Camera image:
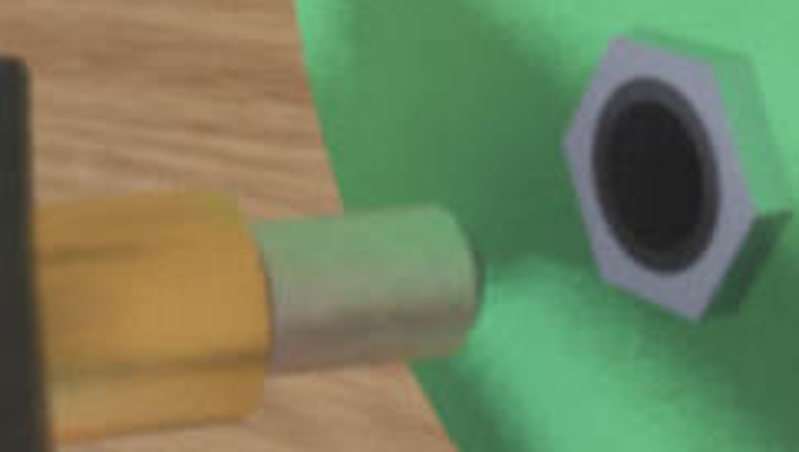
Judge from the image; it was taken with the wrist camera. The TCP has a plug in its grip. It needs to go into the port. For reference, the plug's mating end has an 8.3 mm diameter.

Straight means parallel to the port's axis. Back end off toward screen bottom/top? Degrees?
Toward screen top, 3.5°
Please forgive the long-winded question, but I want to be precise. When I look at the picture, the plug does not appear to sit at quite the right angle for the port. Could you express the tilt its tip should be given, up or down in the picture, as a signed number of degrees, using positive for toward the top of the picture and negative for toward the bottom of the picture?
+3.5°
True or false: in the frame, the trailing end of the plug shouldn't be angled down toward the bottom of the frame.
False
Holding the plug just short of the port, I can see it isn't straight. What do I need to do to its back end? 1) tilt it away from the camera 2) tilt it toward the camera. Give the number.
2
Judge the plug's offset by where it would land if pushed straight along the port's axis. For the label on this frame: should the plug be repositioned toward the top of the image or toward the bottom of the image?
Top
